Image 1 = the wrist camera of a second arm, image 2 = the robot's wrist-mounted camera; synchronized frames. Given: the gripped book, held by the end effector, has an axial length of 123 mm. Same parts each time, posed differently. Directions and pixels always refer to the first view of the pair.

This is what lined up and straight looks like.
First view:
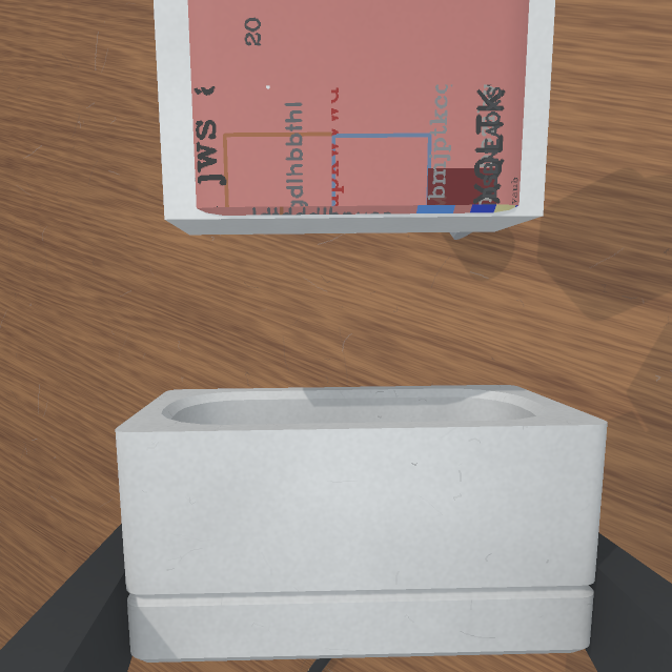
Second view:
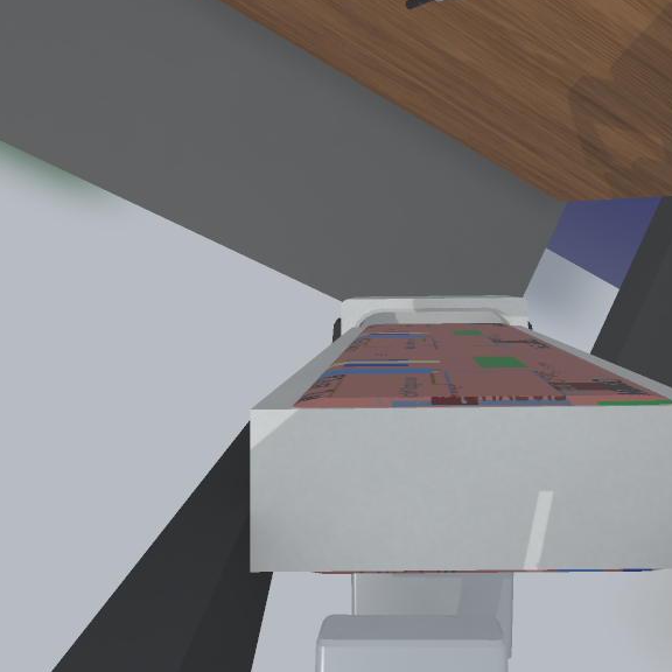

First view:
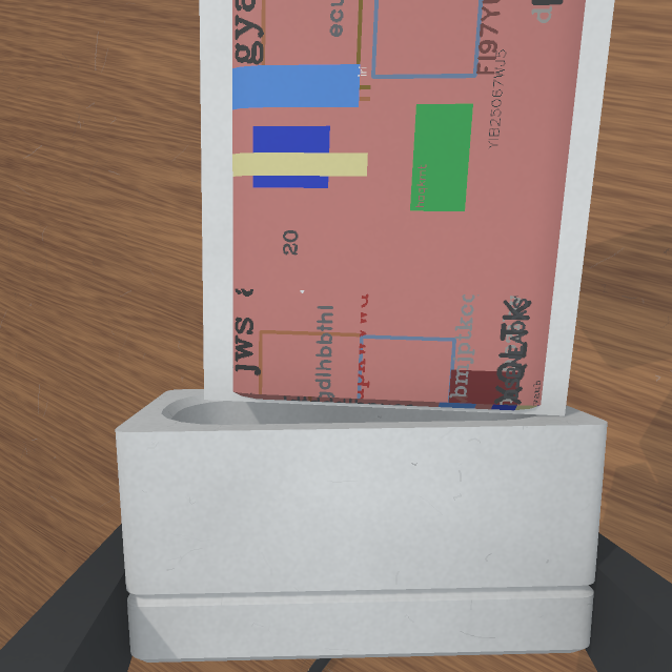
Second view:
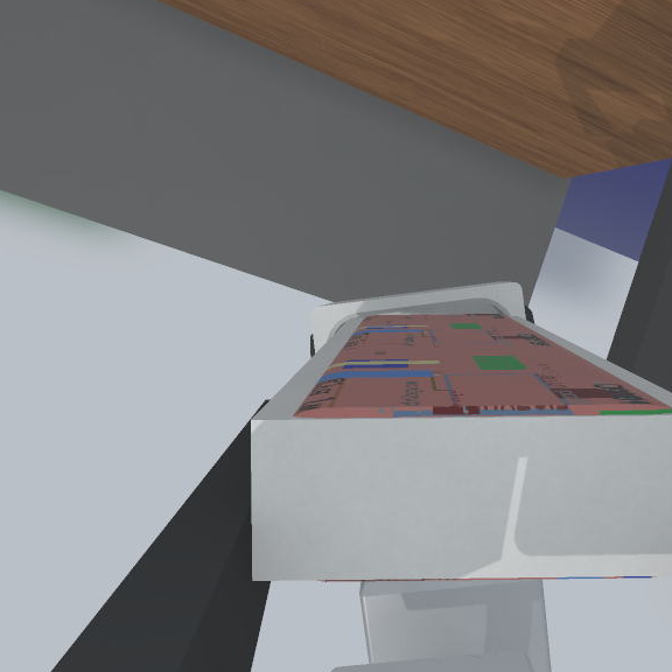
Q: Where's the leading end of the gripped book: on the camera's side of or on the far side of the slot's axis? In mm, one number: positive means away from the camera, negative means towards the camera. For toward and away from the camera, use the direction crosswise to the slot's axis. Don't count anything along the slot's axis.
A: 0.7
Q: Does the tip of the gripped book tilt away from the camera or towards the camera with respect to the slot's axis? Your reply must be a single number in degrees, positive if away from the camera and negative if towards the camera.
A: 2
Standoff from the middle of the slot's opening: 1.5 mm

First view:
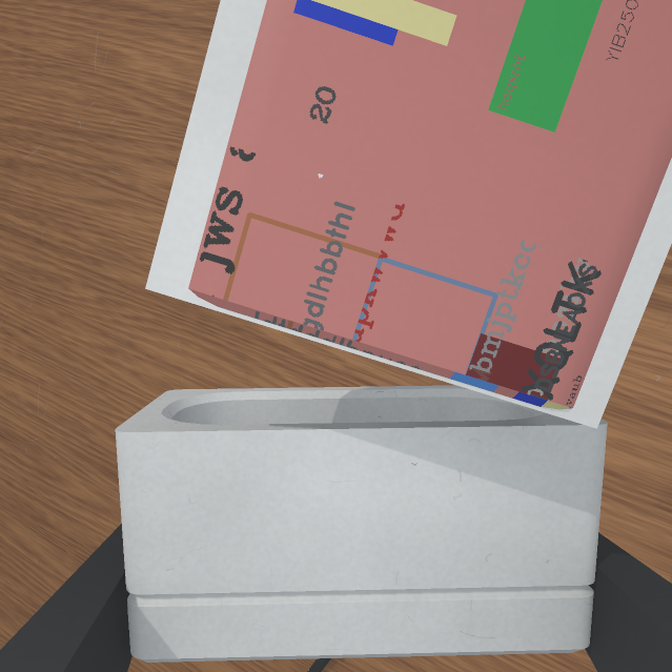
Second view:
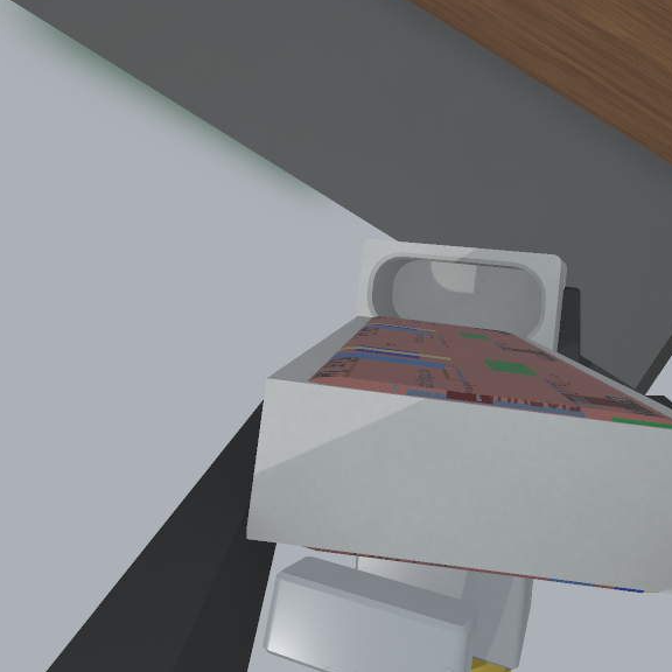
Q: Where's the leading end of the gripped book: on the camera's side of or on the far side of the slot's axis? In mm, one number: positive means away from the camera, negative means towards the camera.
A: -18.6
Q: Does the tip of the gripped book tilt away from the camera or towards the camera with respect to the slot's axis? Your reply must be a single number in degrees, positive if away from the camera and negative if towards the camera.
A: -2
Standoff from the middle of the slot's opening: 10.5 mm

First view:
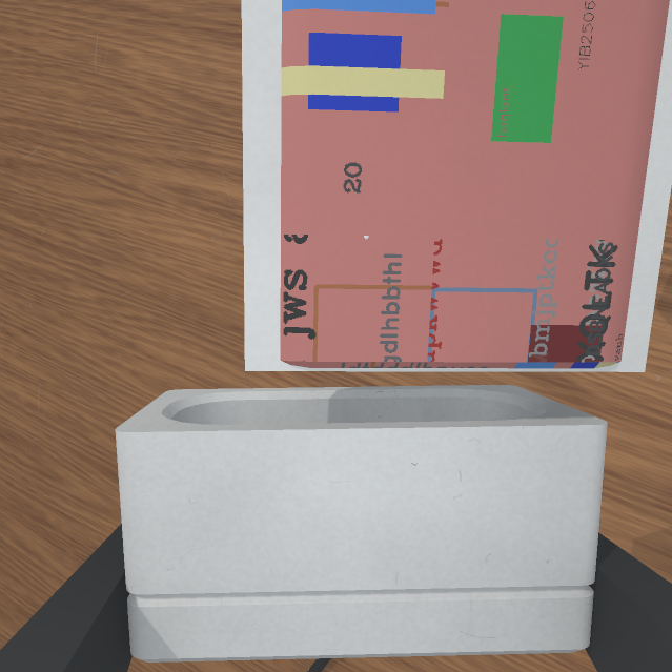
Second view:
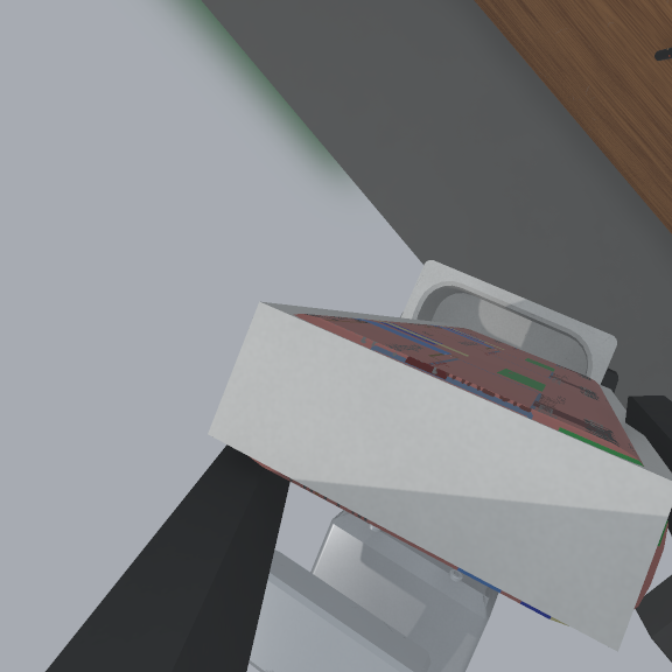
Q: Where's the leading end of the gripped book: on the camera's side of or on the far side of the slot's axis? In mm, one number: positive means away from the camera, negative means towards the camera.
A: -6.8
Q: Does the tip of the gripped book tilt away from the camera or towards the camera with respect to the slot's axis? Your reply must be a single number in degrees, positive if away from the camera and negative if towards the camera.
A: 2
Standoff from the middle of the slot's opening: 8.3 mm
